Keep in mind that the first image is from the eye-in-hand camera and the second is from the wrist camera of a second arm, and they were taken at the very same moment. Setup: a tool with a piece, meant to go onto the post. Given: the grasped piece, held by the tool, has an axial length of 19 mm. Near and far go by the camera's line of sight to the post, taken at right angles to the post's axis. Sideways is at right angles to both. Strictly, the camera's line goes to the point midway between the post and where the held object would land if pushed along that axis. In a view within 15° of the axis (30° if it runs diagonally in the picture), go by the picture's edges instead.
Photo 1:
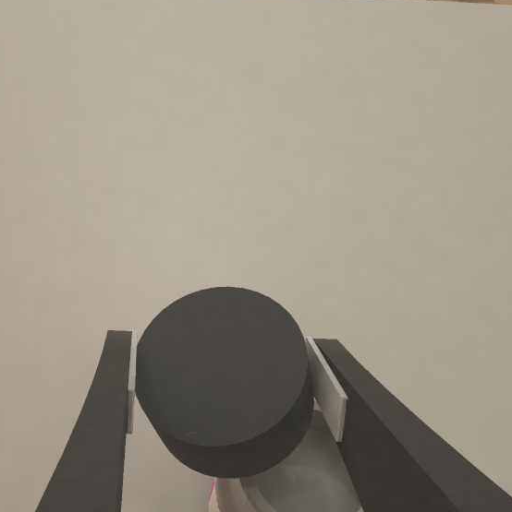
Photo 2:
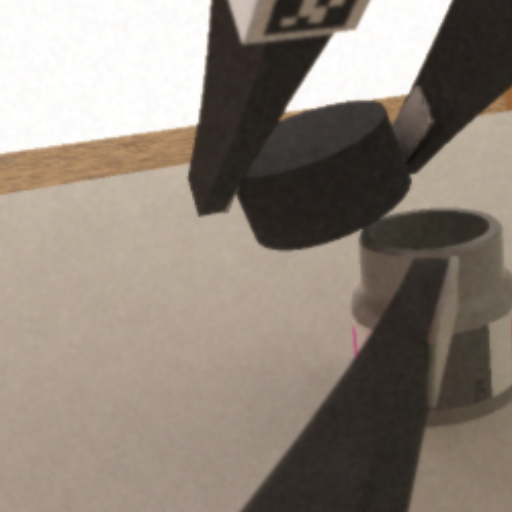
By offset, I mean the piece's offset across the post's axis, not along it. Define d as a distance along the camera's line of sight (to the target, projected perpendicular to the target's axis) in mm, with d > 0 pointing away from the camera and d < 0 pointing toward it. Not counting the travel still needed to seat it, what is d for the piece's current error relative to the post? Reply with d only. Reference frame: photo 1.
4
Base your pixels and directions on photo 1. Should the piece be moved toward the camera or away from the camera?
toward the camera
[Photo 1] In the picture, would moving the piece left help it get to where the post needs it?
No
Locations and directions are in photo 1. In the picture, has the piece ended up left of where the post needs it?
Yes
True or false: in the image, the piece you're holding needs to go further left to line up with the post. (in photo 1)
False
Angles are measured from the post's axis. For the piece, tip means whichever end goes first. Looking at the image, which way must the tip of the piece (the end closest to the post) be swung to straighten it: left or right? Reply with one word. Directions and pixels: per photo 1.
left
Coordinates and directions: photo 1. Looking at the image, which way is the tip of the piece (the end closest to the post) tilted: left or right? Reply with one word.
right
